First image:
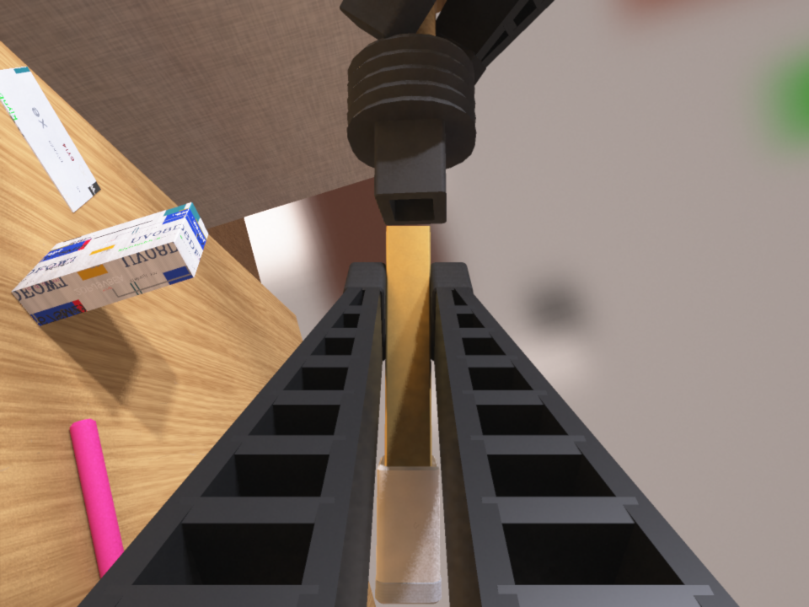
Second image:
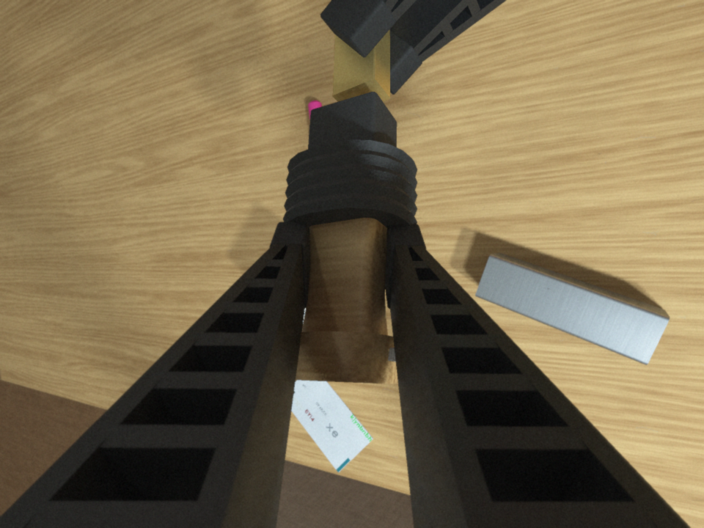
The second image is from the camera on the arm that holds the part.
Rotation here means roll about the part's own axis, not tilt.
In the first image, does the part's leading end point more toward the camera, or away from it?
Toward

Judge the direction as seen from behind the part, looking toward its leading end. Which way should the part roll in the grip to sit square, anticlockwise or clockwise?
Clockwise

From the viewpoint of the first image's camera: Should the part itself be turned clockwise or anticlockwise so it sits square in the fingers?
Anticlockwise
